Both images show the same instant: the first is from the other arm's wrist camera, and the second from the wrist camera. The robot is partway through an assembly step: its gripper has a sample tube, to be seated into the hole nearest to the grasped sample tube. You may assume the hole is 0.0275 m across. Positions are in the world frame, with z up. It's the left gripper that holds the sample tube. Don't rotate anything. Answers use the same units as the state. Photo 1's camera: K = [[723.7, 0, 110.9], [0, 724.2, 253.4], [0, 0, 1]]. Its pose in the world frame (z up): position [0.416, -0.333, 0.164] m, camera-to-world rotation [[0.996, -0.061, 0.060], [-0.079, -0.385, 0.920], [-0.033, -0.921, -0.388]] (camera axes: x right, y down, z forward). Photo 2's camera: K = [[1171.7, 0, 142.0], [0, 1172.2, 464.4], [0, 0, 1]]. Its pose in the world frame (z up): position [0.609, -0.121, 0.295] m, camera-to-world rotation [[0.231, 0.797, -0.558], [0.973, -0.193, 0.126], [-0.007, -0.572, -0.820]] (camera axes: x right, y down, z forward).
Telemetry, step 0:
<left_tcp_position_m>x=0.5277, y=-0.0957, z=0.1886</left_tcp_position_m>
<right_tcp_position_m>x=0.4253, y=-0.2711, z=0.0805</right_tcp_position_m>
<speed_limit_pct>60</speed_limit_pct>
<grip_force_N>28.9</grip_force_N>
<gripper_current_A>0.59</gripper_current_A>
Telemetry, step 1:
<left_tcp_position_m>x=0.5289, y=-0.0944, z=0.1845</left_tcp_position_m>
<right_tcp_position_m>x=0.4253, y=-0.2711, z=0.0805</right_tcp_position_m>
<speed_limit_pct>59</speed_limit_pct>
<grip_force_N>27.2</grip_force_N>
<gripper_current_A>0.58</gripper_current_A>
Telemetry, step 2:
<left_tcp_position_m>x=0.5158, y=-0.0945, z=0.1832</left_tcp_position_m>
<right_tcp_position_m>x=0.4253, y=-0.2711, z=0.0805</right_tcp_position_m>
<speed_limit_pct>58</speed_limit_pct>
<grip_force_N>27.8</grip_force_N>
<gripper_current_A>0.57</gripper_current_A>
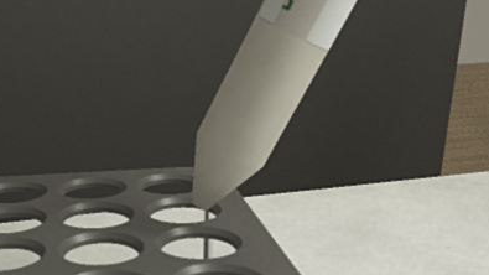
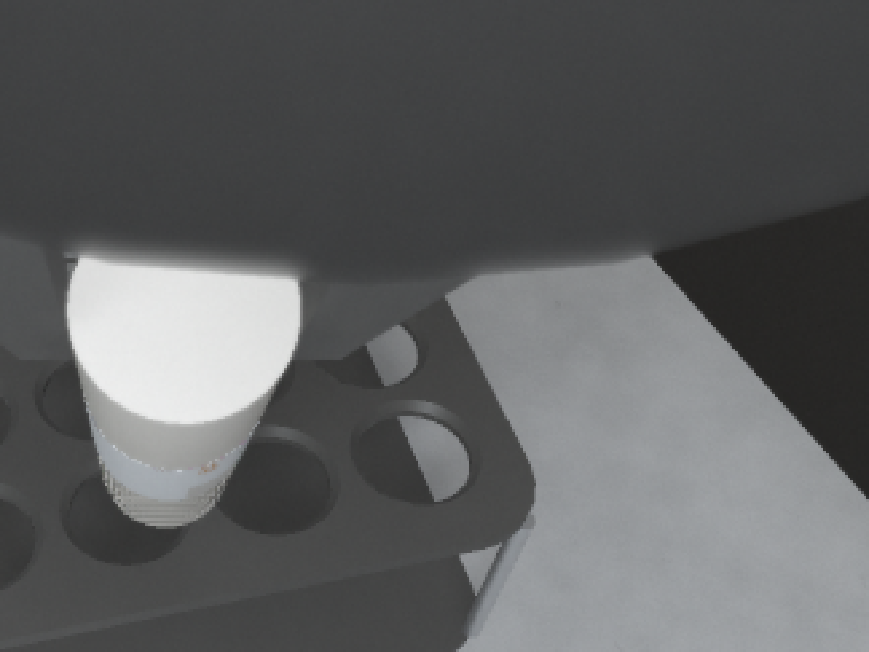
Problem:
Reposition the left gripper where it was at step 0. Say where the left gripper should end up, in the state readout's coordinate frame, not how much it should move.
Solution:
x=0.5277, y=-0.0957, z=0.1886
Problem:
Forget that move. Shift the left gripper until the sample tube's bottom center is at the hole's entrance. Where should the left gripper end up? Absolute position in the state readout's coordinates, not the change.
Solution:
x=0.5139, y=-0.1027, z=0.1721
